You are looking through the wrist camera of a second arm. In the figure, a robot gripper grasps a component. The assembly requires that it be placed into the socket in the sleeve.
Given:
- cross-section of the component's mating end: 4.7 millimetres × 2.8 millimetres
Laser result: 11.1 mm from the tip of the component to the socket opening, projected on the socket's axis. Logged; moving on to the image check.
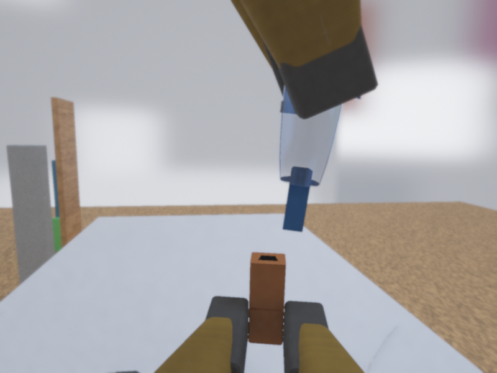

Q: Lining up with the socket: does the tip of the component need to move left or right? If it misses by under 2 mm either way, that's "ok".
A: Left
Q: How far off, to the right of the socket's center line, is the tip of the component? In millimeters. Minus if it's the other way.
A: 6
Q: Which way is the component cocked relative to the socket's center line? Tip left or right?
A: Left
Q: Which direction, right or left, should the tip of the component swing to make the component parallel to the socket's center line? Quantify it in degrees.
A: Right, 6°
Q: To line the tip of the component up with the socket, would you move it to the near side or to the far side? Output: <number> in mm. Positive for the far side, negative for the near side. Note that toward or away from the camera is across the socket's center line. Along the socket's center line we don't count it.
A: 8
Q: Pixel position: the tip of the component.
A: (292, 228)
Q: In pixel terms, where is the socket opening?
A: (268, 258)
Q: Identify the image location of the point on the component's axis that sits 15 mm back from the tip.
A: (301, 167)
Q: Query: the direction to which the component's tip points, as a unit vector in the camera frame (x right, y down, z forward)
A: [-0.10, 0.95, 0.28]
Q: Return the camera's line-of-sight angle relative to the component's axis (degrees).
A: 67°
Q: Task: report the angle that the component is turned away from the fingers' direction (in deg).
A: 30°
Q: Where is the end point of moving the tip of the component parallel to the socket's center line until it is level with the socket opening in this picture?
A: (289, 272)
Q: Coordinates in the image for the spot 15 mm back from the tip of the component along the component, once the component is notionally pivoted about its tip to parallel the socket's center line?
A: (295, 165)
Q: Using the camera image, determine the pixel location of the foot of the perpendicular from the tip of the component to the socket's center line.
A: (269, 218)
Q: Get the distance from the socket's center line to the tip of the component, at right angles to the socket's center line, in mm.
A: 10 mm
